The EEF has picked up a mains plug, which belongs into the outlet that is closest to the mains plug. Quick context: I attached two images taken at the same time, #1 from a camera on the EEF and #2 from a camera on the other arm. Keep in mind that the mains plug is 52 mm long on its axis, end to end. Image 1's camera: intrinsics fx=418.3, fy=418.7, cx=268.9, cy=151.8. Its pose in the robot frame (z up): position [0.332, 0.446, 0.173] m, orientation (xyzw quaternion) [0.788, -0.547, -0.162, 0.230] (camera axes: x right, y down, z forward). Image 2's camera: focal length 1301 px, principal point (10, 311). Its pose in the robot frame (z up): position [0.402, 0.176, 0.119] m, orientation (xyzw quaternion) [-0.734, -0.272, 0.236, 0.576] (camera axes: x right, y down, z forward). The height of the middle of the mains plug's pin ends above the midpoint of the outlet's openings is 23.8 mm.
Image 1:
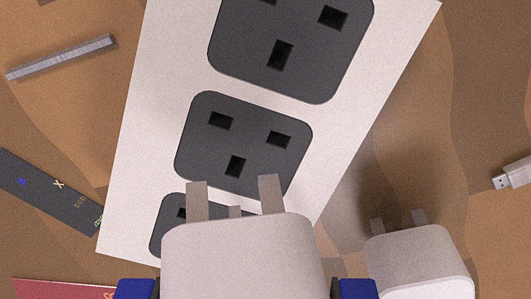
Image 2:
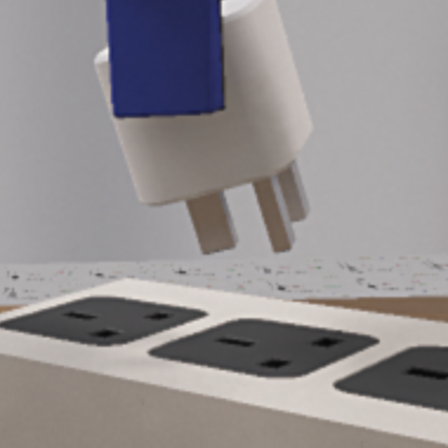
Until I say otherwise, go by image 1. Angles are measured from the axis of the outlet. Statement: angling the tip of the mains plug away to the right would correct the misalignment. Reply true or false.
true
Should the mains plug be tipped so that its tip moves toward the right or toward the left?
Its tip should move toward the right.
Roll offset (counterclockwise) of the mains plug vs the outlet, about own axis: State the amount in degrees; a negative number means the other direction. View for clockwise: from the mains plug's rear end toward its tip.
+20
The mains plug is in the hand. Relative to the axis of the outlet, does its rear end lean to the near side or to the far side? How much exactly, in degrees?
Far side, 15°
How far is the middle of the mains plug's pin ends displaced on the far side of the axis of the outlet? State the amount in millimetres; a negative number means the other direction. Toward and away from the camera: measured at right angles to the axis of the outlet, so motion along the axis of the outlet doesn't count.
+3.2
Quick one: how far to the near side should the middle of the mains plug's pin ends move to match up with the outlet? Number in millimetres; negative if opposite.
+3.2
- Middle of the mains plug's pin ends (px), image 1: (233, 198)
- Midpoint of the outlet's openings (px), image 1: (241, 151)
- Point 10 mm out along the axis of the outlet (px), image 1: (239, 166)
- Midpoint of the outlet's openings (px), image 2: (264, 345)
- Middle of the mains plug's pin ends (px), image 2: (252, 242)
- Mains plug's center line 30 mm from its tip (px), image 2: (213, 116)
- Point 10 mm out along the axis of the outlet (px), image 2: (264, 303)
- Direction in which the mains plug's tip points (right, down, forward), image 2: [0.34, 0.91, 0.25]
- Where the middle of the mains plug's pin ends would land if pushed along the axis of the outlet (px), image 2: (251, 343)
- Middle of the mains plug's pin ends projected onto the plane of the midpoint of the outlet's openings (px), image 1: (238, 158)
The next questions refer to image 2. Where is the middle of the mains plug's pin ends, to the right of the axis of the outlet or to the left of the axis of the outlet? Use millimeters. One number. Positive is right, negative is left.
-2.8
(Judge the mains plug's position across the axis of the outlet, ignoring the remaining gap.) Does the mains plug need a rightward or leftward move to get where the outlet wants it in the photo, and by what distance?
Rightward, 2.8 mm
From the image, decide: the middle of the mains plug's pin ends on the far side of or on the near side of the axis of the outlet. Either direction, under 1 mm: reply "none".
Far side
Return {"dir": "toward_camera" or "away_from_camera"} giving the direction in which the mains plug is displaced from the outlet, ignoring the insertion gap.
{"dir": "away_from_camera"}
